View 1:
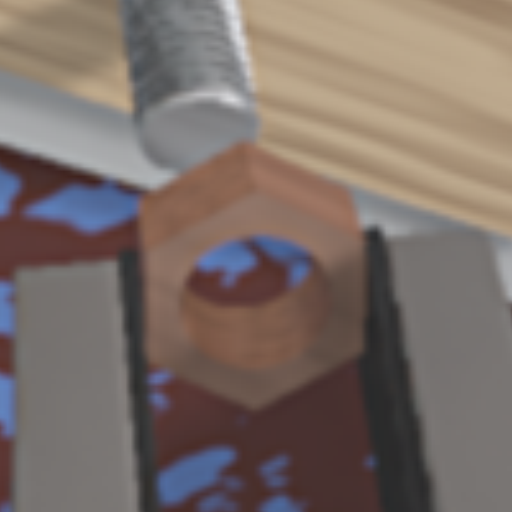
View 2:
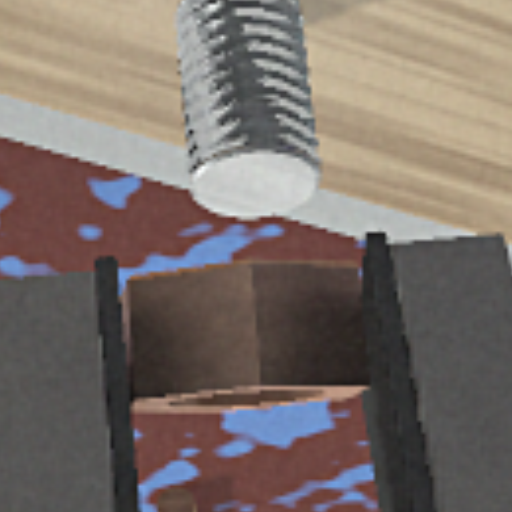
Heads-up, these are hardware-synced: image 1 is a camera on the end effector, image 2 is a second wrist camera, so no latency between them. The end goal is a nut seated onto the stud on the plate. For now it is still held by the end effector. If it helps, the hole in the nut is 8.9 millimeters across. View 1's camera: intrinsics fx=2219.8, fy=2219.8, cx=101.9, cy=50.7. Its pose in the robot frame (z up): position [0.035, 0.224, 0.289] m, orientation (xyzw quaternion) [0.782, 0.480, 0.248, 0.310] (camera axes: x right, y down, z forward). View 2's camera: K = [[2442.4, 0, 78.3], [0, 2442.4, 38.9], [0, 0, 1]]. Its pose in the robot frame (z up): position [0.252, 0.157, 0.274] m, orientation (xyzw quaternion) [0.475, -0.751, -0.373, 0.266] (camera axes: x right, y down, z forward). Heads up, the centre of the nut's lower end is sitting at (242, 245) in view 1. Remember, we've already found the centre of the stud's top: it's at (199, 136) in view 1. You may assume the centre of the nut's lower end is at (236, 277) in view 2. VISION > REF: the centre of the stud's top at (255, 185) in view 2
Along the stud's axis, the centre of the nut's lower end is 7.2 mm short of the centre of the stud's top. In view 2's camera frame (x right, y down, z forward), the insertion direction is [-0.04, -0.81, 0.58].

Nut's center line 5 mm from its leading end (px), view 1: (252, 287)
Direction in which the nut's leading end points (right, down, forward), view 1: [-0.06, -0.42, 0.91]
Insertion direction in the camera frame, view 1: [-0.09, -0.72, 0.68]
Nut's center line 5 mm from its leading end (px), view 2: (243, 366)
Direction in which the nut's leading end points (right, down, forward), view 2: [-0.07, -0.97, 0.23]
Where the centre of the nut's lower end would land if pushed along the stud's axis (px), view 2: (226, 168)
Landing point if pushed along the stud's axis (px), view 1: (227, 155)

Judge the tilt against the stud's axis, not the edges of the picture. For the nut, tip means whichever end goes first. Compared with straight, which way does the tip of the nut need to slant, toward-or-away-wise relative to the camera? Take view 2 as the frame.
Away from the camera

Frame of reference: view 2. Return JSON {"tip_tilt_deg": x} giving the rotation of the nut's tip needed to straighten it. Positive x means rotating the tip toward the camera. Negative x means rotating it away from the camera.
{"tip_tilt_deg": -22}

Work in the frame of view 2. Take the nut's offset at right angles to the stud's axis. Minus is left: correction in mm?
1.6 mm

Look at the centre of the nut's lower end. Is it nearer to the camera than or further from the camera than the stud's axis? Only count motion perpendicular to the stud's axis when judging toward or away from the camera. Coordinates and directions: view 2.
Nearer

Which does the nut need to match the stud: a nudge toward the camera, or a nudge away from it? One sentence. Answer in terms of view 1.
It needs a nudge toward the camera.
